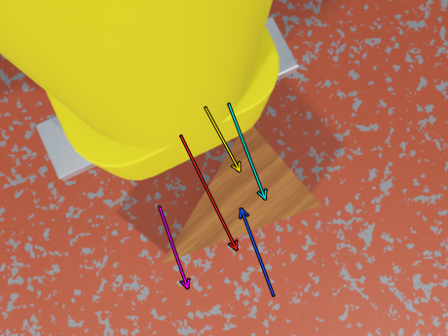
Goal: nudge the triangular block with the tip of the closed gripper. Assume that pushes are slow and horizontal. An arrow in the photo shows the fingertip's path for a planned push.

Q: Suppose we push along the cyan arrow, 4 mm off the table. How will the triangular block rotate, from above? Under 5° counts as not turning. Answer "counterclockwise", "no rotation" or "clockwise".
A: clockwise
